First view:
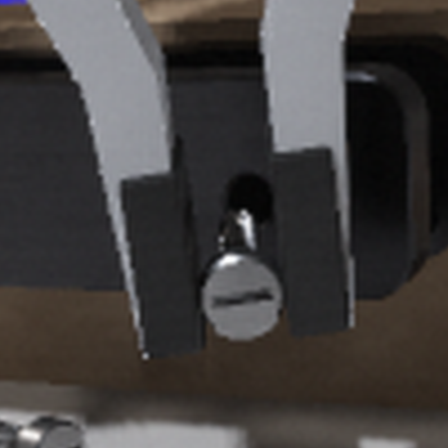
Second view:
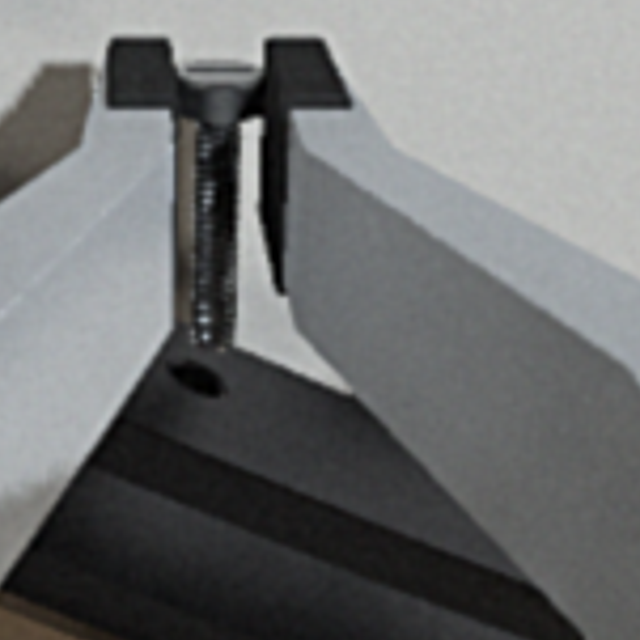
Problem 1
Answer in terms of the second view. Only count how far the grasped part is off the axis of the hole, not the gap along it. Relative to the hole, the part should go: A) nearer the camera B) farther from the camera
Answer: A
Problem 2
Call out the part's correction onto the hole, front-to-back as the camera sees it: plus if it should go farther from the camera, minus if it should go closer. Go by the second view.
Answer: -2.4 mm
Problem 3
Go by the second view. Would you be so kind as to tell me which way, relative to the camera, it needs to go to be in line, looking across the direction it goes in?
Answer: Toward the camera
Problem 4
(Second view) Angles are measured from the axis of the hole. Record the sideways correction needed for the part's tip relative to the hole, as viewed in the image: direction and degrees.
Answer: Left, 24°
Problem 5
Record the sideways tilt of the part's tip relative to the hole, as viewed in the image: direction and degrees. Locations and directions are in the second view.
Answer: Right, 24°
